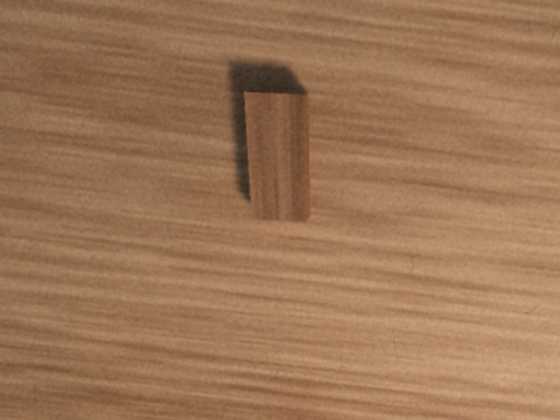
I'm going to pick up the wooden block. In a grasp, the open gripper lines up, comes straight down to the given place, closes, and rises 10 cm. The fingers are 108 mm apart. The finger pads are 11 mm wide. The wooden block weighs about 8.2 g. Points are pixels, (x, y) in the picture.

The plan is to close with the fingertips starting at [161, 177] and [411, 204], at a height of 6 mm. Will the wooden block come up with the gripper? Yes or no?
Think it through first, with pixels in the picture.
Way in: clear.
The fingers overlap it by 6 mm from their tips.
Width at the pads: 23 mm
Once gripped, the pads press on it head-on.
Weight: about 8.2 g
Center of mass: [279, 158], 13 mm horizontally from the middle of where it's gripped
The pads can hold that.
Answer: Yes
